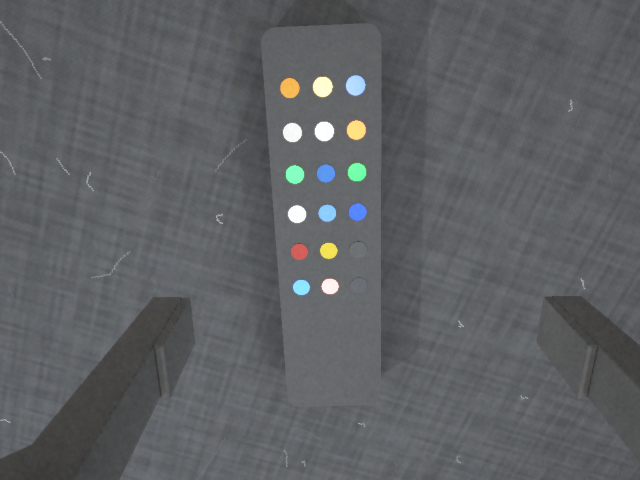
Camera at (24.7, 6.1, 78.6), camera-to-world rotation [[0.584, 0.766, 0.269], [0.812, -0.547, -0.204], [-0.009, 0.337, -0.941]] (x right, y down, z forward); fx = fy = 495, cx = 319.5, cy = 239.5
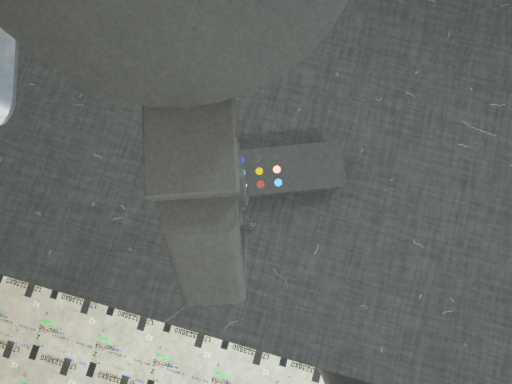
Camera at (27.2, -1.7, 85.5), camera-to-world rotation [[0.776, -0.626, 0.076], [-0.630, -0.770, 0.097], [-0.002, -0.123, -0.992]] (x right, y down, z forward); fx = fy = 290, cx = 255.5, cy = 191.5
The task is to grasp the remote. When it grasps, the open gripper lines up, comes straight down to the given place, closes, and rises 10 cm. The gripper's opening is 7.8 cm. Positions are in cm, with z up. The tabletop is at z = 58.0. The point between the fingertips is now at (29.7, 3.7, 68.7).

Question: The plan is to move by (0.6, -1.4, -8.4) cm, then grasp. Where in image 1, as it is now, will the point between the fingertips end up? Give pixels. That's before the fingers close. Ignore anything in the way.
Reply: (328, 245)

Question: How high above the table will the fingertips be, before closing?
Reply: 2.3 cm

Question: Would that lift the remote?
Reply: No.
